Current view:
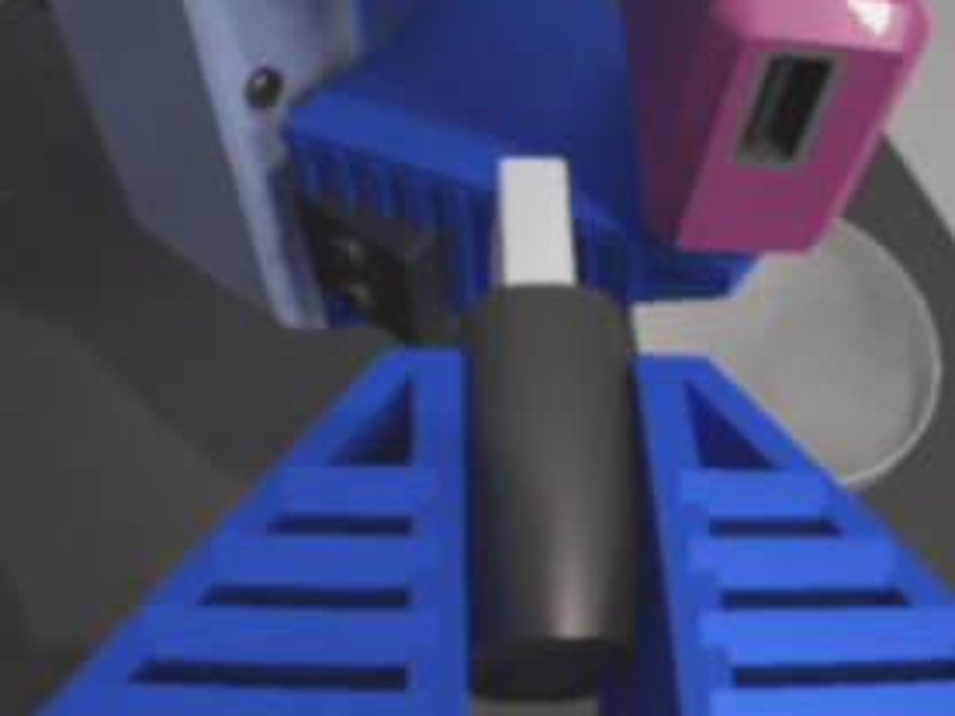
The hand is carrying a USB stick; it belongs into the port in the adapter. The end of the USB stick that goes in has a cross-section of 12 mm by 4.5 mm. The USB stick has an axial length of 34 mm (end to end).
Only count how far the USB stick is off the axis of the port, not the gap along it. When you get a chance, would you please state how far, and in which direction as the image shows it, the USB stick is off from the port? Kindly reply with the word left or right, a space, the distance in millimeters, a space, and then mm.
left 20.1 mm
